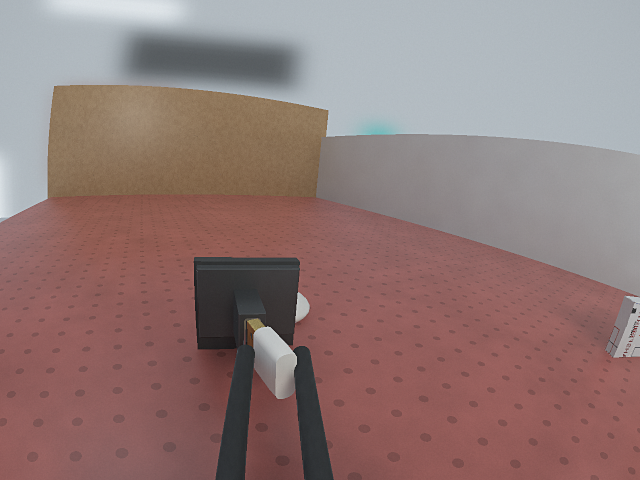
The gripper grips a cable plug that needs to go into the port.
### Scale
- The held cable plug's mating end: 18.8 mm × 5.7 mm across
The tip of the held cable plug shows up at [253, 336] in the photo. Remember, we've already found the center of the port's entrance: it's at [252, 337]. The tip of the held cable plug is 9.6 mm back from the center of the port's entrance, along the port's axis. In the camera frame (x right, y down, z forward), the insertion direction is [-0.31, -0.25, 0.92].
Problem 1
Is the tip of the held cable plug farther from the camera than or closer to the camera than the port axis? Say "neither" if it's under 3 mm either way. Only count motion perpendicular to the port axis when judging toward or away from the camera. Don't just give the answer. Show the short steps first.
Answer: Leading end at [253, 336], port at [252, 337]
Gap along the axis ≈ 9.6 mm
Pushed straight in, it lands at [250, 326]
Its miss has a component of 10.6 px closer to the camera
Scale that way ≈ 1.73 px/mm
Offset = 10.6 / 1.73 = 6.1 mm
Answer: Closer

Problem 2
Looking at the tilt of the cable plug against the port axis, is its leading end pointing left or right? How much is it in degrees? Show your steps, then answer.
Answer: Leading end at [253, 336]
30 mm back along its center line: [283, 374]
If it were straight, that would be at [265, 377]
The difference has a component of 18.4 px right
At about 2.6 px/mm, that's 18.4 / 2.6 = 7.1 mm
Its tail end leans asin(7.1 / 30) = 14° that way, so its leading end points left
Answer: 14° left

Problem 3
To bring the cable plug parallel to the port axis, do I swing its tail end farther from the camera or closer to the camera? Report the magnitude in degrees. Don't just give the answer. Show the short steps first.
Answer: Leading end at [253, 336]
30 mm back along its center line: [283, 374]
If it were straight, that would be at [265, 377]
The difference has a component of 3.5 px farther from the camera
At about 1.96 px/mm, that's 3.5 / 1.96 = 1.8 mm
Its tail end leans asin(1.8 / 30) = 3° that way, so its leading end points closer to the camera
Answer: 3° closer
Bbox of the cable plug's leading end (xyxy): [246, 318, 258, 354]
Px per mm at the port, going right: 2.0
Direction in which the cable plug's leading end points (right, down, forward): [-0.53, -0.25, 0.81]
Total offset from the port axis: 6.1 mm
